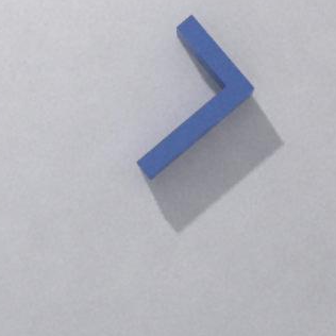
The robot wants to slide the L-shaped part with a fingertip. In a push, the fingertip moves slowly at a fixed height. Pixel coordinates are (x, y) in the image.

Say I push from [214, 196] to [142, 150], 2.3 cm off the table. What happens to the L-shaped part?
It slides, and turns clockwise by about 20° (seen from above).
